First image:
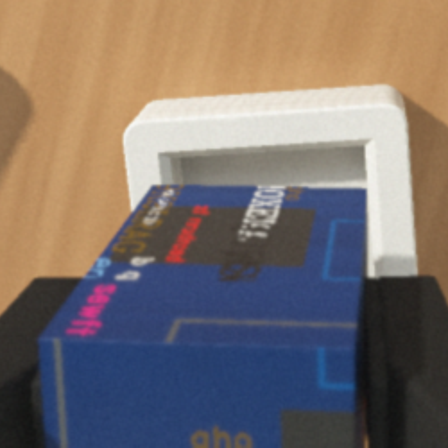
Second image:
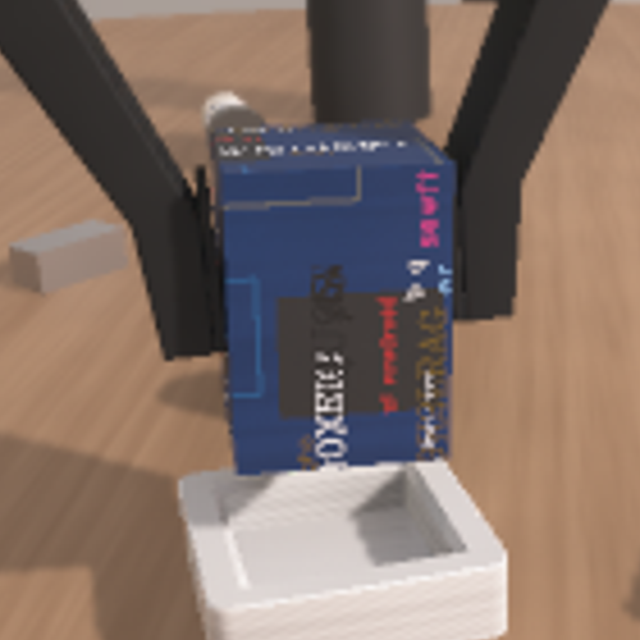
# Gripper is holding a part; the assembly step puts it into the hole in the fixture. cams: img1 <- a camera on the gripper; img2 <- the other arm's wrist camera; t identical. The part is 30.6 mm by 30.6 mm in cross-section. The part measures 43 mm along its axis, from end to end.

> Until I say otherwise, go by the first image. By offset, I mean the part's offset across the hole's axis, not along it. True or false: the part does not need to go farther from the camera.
False
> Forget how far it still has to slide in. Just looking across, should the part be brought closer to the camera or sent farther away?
farther away
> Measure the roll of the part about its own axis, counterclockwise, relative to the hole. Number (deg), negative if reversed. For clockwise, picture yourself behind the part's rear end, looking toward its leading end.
-4
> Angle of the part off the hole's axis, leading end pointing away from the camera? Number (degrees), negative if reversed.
-1
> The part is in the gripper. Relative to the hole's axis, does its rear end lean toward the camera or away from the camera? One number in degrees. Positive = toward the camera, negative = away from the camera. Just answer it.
-1
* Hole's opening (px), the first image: (274, 248)
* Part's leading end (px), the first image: (261, 287)
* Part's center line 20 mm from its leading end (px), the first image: (238, 361)
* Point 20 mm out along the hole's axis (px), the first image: (261, 307)
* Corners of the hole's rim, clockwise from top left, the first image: (168, 161), (365, 148), (379, 333), (188, 343)
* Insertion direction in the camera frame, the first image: [0.04, -0.17, 0.98]
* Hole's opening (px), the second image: (331, 516)
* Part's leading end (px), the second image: (329, 424)
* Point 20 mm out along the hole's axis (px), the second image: (324, 400)
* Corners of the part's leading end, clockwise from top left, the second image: (222, 393), (409, 380), (449, 459), (236, 476)
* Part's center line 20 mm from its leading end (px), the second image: (326, 299)
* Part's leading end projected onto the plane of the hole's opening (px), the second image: (335, 519)
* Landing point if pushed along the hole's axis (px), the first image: (272, 240)
